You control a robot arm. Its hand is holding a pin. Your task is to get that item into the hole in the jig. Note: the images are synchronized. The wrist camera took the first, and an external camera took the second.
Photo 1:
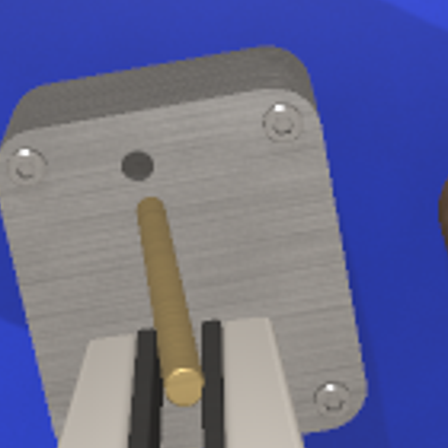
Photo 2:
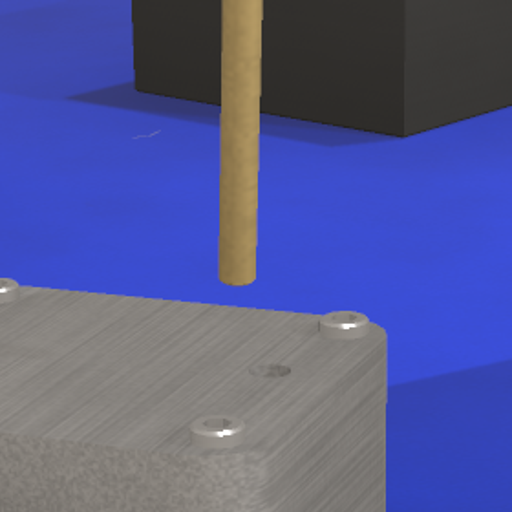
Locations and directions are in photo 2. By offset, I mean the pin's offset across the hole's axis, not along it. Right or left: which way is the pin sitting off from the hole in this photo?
left

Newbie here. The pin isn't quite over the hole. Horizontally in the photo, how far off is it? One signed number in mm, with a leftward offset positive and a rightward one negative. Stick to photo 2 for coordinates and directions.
+4 mm

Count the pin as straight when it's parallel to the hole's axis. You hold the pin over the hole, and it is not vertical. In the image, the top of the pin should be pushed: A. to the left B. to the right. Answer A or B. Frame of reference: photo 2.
A

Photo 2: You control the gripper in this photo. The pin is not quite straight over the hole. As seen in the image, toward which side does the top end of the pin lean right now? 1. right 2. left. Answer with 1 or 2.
1

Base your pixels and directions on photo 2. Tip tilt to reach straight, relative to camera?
7° toward the camera.

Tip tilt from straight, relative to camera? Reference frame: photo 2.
7° away from the camera.
